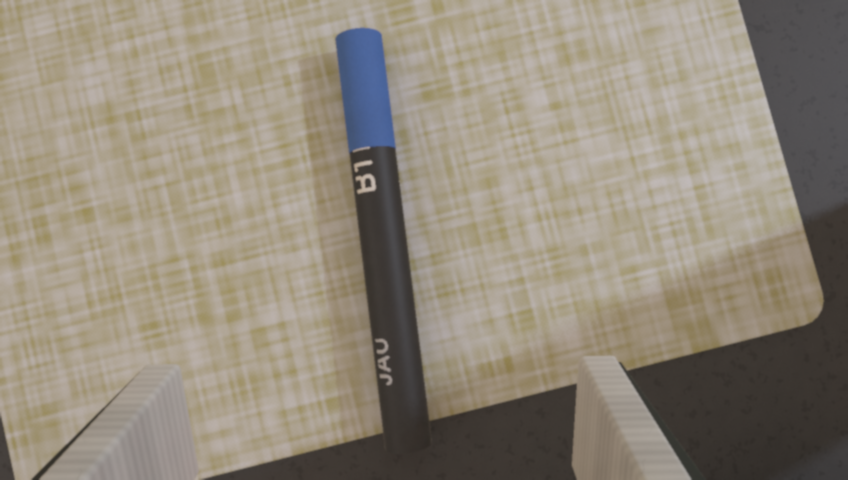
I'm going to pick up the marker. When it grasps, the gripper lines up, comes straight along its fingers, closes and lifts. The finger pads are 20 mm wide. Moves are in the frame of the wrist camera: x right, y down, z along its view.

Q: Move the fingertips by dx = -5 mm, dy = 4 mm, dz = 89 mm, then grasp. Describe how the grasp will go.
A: It's held firmly, and lifts cleanly.
